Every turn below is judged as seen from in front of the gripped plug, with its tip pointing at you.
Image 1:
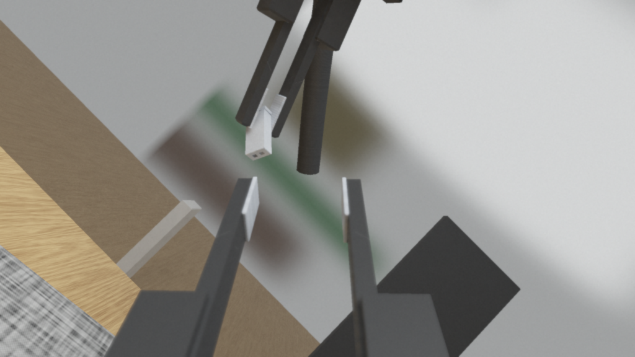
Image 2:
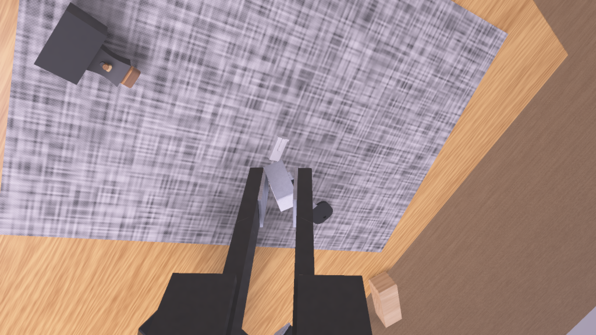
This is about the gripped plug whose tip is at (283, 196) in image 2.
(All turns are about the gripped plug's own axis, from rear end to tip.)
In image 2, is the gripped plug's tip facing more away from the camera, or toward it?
away
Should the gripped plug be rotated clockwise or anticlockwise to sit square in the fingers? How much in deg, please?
24° anticlockwise
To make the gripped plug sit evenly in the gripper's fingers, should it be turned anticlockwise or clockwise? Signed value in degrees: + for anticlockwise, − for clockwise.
24
